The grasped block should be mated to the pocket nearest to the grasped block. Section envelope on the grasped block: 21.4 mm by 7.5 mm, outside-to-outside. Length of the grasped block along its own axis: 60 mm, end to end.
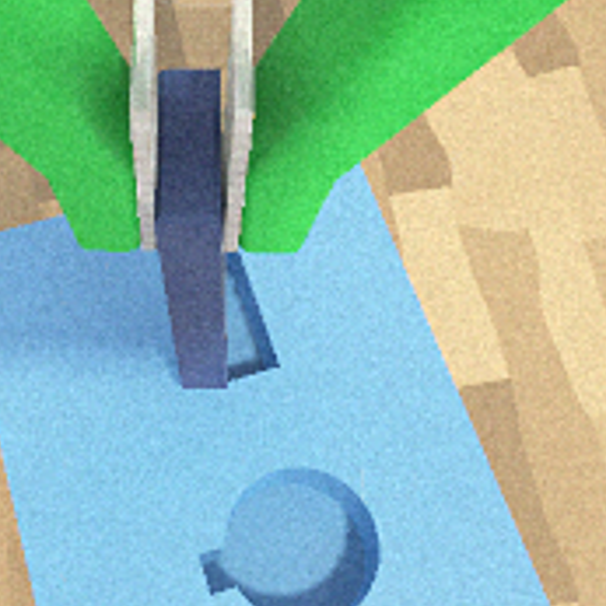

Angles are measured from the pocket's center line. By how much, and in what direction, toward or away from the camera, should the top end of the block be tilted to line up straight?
2° toward the camera

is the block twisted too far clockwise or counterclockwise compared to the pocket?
clockwise

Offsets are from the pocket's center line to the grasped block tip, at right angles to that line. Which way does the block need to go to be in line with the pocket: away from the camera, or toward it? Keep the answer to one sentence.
It needs to go away from the camera.

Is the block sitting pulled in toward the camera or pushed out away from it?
Pulled in toward the camera, 6.0 mm.

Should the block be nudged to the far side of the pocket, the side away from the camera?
Yes

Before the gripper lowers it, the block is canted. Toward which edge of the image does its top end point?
Left

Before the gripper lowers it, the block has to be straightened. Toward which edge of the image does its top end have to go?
Right

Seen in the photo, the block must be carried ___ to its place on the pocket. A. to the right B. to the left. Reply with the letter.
A
